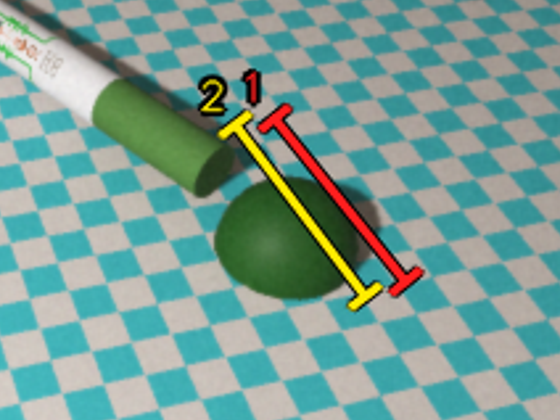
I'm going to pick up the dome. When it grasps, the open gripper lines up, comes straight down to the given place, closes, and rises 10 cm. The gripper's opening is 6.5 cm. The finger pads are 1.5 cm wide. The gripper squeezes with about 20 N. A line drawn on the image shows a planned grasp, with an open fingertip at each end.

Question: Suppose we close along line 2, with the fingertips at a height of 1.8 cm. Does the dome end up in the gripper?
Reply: No.
